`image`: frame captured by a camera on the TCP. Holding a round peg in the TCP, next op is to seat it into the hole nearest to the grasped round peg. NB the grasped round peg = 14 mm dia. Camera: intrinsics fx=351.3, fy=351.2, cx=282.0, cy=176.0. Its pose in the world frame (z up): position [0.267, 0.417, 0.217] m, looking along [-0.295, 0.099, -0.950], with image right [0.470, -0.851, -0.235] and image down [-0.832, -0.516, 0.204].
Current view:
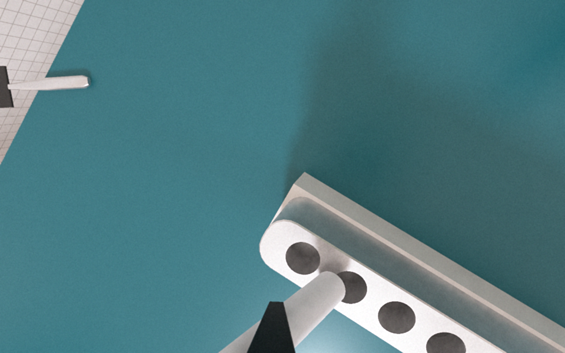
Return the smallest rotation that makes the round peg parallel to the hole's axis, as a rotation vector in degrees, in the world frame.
[19, 8, 0]
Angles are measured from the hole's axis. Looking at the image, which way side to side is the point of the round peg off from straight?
Right
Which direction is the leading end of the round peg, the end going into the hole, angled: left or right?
right
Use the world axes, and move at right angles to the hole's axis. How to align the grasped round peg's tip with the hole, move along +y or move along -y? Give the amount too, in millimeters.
7.8 mm -y
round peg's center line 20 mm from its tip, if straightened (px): (324,314)
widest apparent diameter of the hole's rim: 37 px
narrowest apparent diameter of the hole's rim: 32 px
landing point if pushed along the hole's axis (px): (331,280)
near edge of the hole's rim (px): (351,271)
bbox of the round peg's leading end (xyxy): [315, 271, 345, 302]
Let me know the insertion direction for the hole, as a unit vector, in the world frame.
[0.00, 0.00, -1.00]
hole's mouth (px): (348,287)
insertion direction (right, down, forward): [0.23, -0.20, 0.95]
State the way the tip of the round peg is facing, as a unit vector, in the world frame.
[0.14, -0.32, -0.94]
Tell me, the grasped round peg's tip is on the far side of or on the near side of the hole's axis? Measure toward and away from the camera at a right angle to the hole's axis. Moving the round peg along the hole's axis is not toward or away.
near side
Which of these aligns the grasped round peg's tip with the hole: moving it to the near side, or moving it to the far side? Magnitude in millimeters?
1.6 mm to the far side
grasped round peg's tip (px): (330,287)
